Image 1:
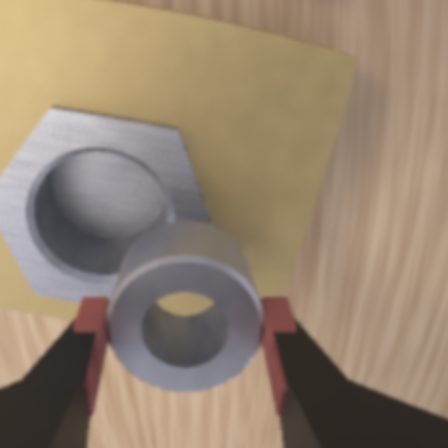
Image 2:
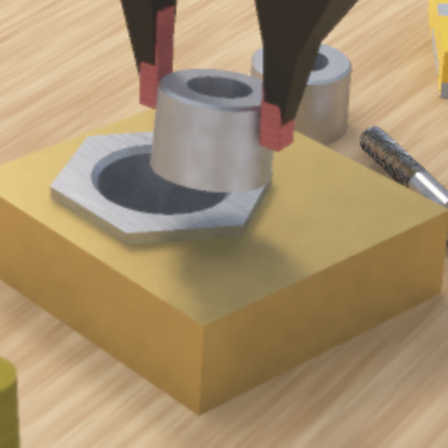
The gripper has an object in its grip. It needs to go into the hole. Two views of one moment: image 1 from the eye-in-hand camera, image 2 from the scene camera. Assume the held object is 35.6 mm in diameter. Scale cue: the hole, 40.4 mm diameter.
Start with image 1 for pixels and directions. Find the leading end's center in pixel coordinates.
(185, 283)
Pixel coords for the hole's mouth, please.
(98, 220)
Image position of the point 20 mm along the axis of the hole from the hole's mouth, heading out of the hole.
(88, 254)
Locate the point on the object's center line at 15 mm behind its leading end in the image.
(185, 309)
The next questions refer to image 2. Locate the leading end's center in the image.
(210, 169)
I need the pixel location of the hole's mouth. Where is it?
(162, 178)
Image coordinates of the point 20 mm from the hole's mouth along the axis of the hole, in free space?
(164, 120)
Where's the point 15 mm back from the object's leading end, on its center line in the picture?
(215, 121)
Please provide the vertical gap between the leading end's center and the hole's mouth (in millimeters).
16.8
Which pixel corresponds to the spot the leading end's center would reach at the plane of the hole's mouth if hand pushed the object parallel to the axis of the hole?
(207, 219)
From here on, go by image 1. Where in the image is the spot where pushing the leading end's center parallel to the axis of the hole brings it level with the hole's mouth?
(183, 253)
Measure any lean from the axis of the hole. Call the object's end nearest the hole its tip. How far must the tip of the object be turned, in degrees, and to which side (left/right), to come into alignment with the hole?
3 degrees, left
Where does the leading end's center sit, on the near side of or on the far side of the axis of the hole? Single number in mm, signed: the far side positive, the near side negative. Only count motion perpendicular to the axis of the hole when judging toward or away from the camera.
7.5
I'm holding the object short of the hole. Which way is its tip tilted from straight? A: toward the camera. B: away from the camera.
B
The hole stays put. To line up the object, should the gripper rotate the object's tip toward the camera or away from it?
Rotate the tip 8° toward the camera.
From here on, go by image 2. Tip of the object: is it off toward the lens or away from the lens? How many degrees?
Toward the lens, 8°
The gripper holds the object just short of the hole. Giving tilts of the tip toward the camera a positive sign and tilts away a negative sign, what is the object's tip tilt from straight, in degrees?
+8°
